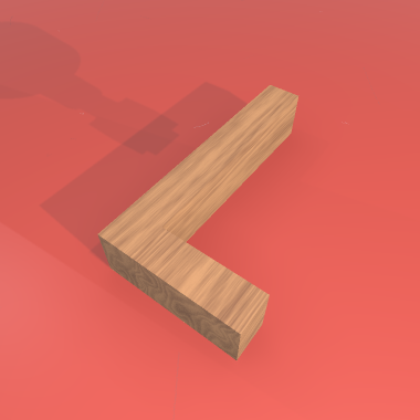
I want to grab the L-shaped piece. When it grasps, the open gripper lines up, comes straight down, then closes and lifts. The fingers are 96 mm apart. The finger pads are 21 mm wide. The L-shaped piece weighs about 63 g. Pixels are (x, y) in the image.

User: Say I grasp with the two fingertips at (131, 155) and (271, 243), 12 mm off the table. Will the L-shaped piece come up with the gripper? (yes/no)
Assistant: yes
